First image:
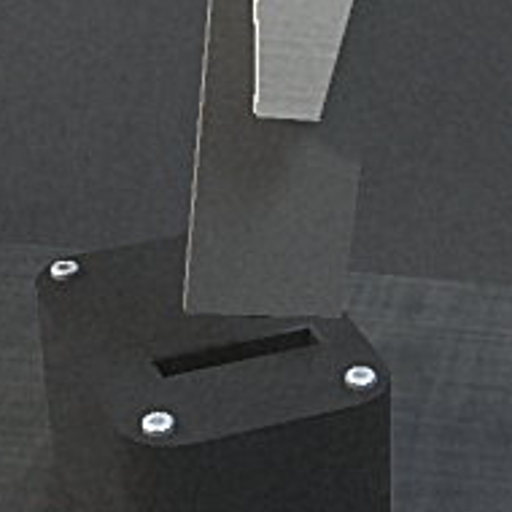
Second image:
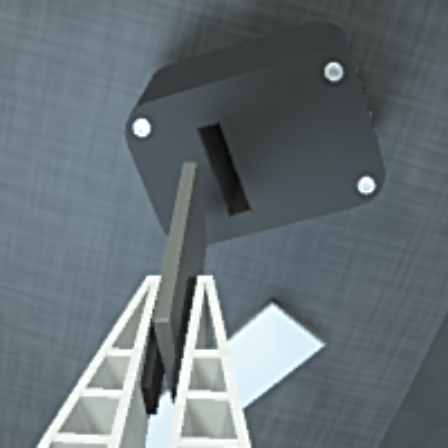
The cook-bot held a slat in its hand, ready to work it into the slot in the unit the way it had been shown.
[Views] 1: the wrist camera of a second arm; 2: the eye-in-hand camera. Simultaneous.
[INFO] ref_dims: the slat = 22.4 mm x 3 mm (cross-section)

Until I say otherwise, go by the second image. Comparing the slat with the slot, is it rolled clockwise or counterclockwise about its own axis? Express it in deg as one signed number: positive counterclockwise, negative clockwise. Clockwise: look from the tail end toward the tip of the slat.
-13
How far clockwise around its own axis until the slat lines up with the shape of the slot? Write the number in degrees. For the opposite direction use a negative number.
-13
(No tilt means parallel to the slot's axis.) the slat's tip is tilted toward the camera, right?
yes
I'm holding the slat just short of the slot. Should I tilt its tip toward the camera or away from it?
Away from the camera.
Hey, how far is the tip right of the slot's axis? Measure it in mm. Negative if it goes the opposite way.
-5.1
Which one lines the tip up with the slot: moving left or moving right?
right
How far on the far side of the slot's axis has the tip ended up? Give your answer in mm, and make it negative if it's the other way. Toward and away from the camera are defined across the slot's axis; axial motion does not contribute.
5.0
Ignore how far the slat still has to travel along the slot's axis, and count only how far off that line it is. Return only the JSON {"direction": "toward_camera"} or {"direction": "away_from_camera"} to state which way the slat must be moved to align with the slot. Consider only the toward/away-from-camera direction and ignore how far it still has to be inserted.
{"direction": "toward_camera"}
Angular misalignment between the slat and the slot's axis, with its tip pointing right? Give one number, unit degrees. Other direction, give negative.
-3
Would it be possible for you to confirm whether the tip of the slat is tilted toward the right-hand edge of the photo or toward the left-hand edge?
It is tilted toward the left-hand edge.
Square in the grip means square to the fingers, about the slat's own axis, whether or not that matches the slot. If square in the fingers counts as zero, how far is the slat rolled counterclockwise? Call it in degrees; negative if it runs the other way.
2
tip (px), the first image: [262, 311]
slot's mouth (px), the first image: [238, 349]
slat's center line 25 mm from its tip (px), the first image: [279, 151]
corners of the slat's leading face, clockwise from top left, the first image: [182, 304], [338, 308], [341, 319], [184, 314]
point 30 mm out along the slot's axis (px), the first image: [229, 166]
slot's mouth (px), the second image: [224, 171]
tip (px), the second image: [196, 201]
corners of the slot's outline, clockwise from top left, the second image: [198, 129], [218, 123], [250, 211], [230, 216]
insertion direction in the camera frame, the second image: [0.06, -0.45, 0.89]
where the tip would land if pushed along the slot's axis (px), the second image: [200, 184]
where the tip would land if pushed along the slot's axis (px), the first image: [264, 370]
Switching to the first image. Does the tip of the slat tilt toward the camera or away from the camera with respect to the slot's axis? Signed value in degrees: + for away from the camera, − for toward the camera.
-1
